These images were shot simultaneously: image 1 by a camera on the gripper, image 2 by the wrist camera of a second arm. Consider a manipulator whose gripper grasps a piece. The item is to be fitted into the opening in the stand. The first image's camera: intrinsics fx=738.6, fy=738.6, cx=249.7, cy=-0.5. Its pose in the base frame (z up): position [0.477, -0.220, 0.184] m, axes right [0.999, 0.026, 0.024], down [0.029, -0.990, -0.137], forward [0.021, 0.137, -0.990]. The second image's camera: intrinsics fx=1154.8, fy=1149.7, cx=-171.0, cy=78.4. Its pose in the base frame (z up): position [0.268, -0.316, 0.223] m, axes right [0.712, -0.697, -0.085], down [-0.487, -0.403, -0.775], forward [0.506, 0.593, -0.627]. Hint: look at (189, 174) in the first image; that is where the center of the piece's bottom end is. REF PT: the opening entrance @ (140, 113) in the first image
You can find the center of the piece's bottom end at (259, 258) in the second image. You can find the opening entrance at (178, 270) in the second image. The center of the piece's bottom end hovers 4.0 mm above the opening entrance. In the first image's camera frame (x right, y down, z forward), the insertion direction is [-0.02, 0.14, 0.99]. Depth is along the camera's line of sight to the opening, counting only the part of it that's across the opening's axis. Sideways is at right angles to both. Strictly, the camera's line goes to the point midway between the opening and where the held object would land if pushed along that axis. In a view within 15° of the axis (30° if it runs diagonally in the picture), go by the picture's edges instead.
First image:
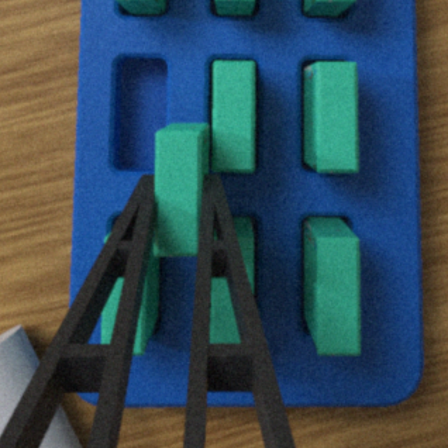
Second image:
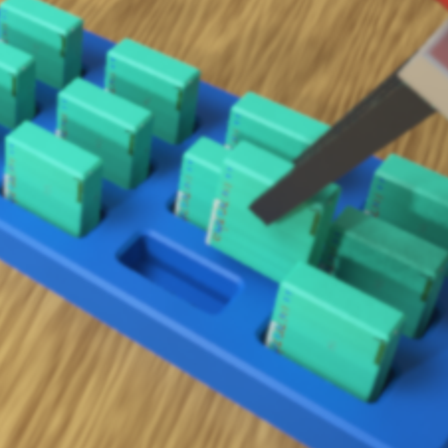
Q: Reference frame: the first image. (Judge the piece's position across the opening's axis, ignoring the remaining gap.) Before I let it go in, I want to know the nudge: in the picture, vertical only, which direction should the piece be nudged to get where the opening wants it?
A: Up
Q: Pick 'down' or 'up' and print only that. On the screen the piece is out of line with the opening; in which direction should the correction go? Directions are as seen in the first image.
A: up
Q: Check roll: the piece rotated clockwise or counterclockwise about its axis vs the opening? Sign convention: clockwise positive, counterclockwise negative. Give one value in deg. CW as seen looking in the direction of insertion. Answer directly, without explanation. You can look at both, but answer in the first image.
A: 0
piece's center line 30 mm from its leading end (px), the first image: (177, 193)
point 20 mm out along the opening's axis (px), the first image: (128, 115)
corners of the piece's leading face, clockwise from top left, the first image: (173, 125), (206, 125), (205, 224), (172, 224)
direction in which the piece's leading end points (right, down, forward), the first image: [0.00, 0.11, 0.99]
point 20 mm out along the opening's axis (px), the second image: (187, 214)
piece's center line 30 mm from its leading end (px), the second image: (281, 174)
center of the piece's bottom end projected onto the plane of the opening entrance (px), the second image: (257, 268)
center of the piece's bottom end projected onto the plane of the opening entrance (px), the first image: (190, 173)
